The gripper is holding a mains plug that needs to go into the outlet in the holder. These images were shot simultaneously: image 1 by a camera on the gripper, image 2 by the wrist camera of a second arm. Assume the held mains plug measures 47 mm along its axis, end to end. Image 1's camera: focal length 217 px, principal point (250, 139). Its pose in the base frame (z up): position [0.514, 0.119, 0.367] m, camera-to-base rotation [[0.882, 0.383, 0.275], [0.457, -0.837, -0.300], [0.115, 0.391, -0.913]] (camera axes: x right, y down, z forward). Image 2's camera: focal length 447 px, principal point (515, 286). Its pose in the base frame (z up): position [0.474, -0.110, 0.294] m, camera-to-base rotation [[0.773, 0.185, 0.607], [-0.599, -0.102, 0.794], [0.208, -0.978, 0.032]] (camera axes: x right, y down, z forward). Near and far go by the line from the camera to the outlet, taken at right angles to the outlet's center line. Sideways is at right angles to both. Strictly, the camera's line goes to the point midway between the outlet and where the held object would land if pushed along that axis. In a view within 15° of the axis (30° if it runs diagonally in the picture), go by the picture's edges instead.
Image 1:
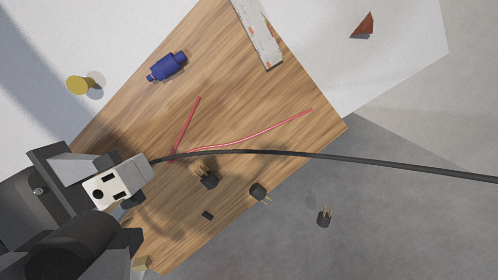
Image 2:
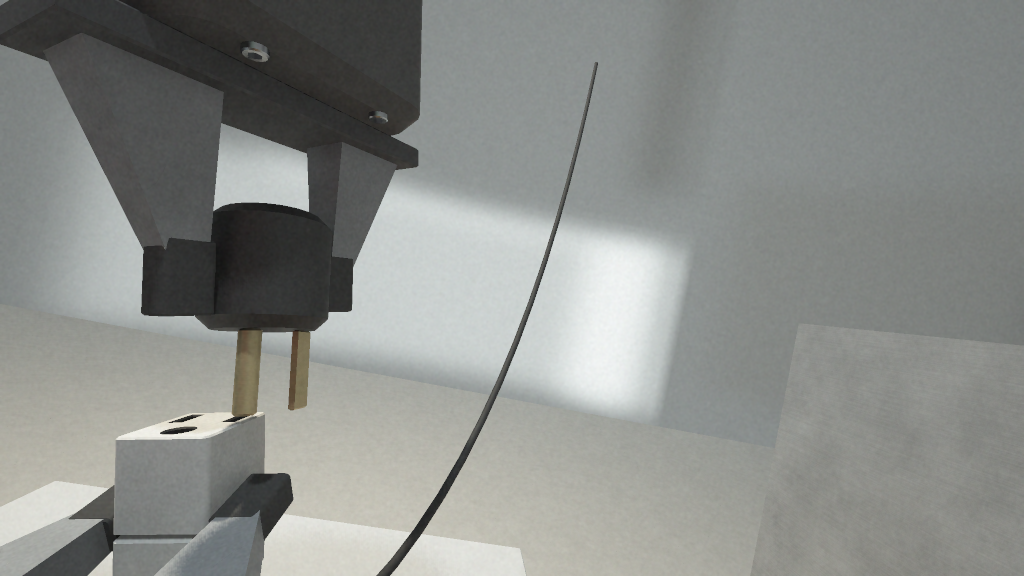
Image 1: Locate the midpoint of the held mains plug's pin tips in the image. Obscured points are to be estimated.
(115, 214)
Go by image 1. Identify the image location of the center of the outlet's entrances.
(106, 190)
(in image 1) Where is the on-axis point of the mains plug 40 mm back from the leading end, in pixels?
(69, 261)
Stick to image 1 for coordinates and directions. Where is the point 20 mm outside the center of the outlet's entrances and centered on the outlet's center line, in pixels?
(82, 206)
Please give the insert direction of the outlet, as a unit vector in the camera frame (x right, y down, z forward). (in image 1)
[-0.03, -0.19, 0.98]
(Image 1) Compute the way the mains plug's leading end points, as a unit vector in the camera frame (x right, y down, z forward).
[-0.12, -0.15, 0.98]
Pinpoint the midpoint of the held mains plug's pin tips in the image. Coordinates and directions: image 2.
(259, 411)
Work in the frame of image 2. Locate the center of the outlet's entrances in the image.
(198, 423)
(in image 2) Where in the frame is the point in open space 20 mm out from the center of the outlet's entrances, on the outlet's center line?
(199, 338)
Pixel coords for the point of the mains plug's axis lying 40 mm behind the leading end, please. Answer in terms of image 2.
(270, 243)
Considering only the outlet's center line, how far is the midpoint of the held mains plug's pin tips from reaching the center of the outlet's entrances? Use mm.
2.8 mm
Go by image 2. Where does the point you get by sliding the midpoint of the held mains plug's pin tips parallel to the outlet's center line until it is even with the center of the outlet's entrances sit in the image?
(259, 424)
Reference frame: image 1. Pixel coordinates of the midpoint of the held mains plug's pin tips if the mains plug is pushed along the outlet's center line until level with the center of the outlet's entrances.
(118, 212)
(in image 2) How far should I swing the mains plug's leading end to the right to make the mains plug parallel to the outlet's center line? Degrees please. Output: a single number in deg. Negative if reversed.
3
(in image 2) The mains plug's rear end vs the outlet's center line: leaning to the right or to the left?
right
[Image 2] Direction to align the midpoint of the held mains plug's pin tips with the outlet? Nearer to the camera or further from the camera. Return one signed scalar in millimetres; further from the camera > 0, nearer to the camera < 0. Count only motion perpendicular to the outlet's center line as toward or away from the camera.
9.6
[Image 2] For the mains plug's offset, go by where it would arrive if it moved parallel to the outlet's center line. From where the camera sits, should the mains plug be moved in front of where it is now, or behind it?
behind
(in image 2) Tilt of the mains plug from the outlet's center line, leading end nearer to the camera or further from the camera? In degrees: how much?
nearer, 5°
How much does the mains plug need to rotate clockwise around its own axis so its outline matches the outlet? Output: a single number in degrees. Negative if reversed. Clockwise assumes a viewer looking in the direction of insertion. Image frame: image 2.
0
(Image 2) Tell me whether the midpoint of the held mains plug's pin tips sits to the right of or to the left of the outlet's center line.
right
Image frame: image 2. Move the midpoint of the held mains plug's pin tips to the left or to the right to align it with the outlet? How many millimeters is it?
left, 12.0 mm
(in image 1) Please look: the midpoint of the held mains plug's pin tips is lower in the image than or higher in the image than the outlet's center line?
lower
